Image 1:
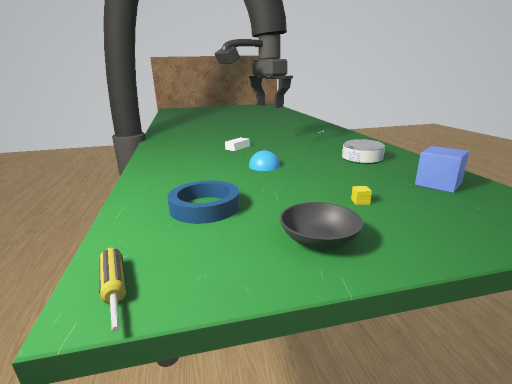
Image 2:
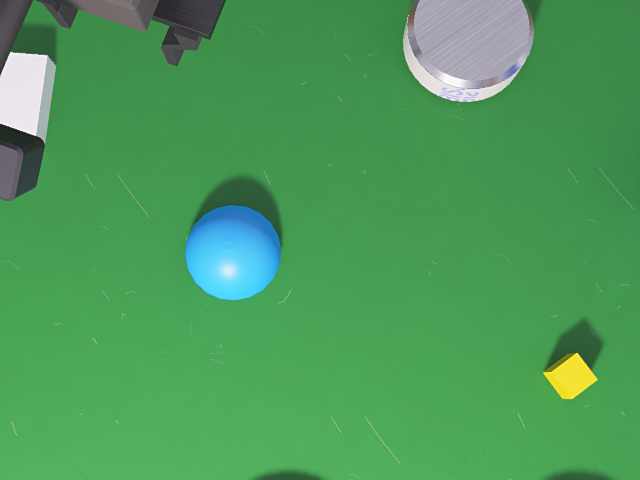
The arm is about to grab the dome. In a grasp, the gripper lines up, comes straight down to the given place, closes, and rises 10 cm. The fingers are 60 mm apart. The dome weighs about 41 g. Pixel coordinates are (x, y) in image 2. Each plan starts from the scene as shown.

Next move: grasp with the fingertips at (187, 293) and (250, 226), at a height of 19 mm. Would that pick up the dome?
No

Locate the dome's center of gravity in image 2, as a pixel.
(231, 249)

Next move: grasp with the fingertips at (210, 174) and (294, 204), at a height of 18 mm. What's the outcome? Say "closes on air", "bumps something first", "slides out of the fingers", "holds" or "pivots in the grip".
closes on air
